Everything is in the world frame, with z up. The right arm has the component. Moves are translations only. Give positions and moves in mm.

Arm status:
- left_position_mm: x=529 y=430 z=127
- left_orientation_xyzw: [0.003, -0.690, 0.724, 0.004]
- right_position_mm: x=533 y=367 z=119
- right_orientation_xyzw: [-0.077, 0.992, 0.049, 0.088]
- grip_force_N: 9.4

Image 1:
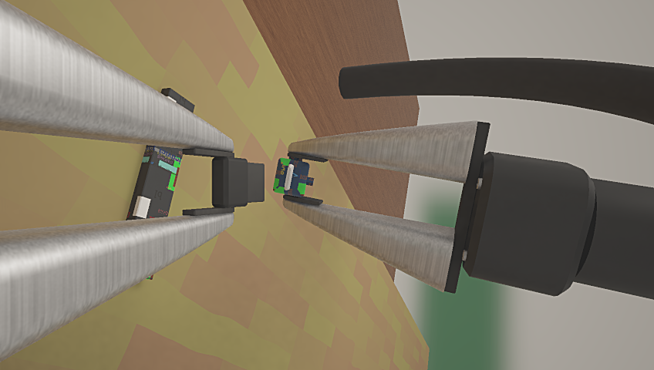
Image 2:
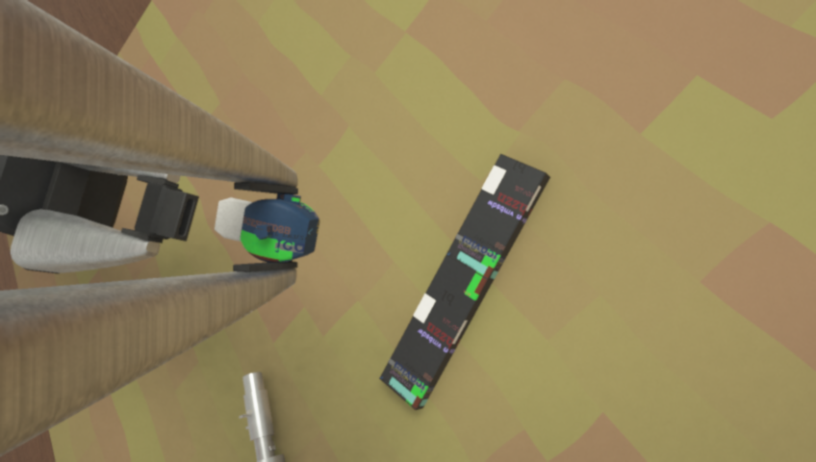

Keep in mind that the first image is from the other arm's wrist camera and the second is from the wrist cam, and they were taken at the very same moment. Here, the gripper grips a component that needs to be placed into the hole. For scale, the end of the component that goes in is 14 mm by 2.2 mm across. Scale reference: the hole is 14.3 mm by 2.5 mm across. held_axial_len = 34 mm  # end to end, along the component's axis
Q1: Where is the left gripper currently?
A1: x=529 y=430 z=127
